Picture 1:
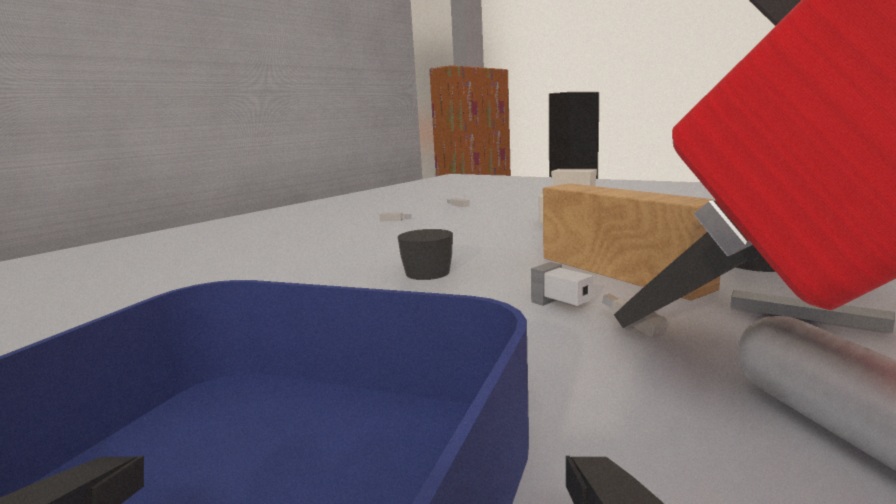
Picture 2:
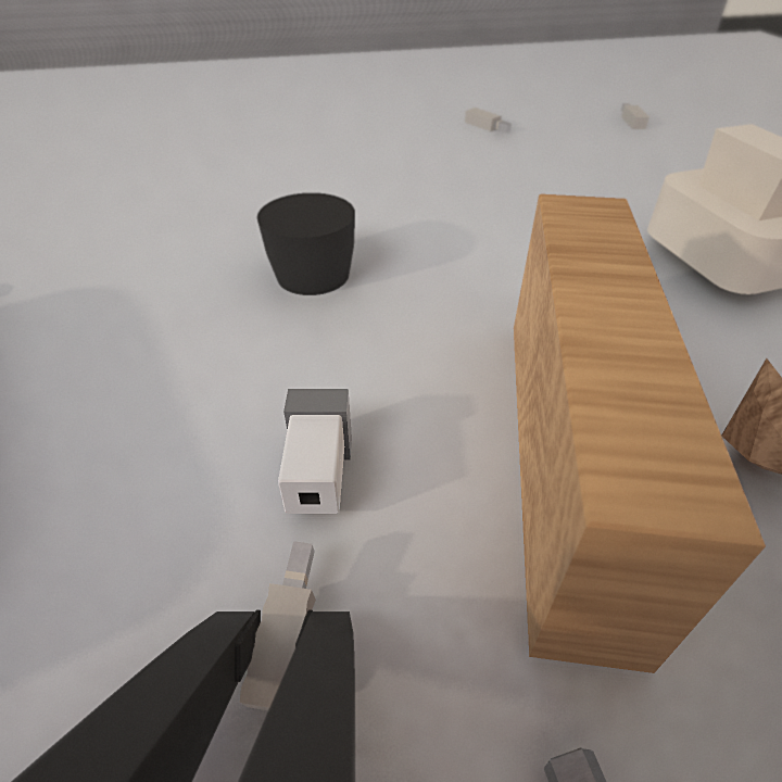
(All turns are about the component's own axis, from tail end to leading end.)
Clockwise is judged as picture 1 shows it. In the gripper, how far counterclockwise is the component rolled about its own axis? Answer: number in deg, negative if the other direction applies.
+1
